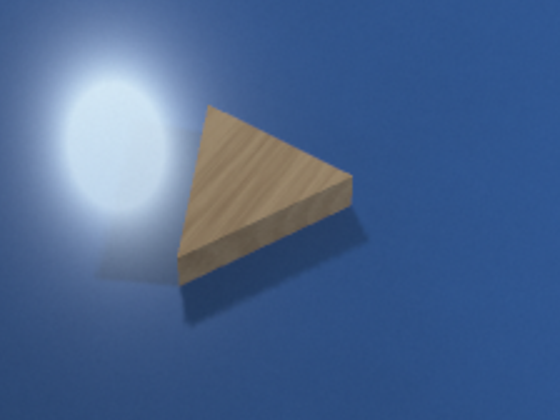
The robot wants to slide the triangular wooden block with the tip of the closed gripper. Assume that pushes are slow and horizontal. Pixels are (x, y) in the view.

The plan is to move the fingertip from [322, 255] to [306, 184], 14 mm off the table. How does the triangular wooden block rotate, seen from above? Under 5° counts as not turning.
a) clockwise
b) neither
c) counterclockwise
c
